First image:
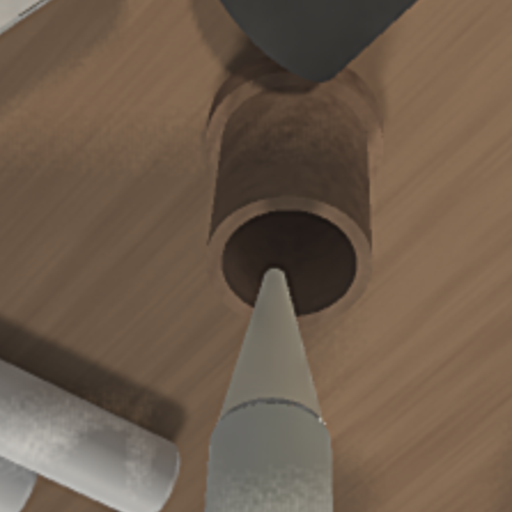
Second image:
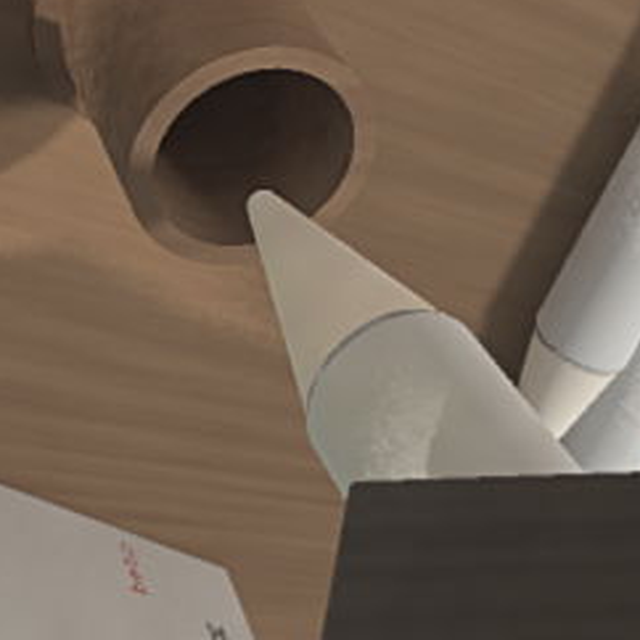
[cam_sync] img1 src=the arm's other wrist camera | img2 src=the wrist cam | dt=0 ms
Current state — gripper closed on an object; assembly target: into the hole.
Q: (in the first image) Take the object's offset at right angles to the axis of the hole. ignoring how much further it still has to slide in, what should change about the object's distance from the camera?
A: make it farther

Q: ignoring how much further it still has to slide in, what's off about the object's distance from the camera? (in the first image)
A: it's too close

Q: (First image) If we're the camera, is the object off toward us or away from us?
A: toward us

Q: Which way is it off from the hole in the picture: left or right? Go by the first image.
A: Left

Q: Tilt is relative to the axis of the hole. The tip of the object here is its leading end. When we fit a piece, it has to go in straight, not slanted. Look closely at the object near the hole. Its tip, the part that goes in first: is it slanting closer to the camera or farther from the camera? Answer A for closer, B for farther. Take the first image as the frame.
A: A

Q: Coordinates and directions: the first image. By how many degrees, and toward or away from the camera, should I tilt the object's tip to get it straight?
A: 3 degrees, away from the camera.
